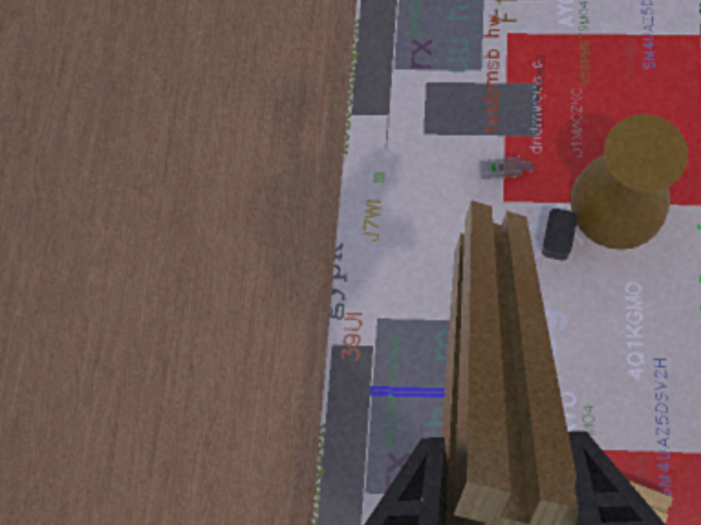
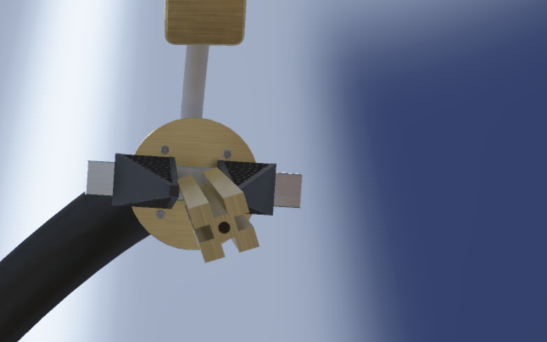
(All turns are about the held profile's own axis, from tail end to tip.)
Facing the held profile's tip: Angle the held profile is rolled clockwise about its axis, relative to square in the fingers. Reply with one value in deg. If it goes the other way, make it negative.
-20.6

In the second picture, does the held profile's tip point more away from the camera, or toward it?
toward
